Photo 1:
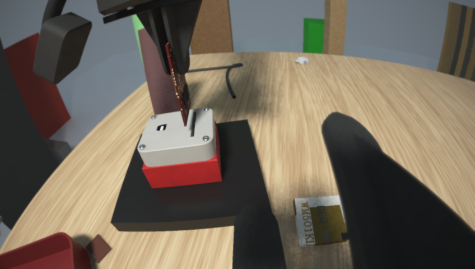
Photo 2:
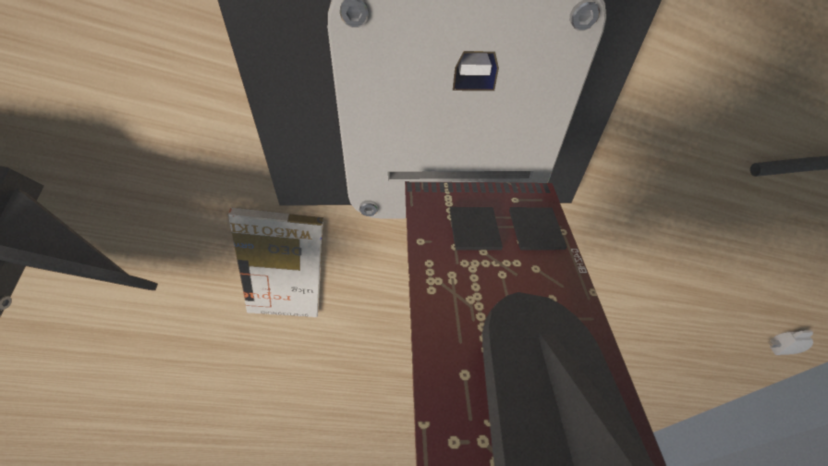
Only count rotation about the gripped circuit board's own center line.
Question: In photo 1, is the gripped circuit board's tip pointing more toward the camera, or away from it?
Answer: away
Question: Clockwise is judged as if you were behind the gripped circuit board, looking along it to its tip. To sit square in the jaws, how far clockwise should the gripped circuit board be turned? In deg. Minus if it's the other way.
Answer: 17
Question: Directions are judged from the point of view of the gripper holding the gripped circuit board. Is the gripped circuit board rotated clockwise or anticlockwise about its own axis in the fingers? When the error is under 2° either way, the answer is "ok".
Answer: anticlockwise
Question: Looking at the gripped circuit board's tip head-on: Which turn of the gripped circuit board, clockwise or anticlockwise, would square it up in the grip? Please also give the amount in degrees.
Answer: anticlockwise, 17°
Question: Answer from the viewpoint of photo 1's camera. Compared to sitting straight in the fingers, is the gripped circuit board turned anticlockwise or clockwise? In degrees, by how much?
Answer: anticlockwise, 17°
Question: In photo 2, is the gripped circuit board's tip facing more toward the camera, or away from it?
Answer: away
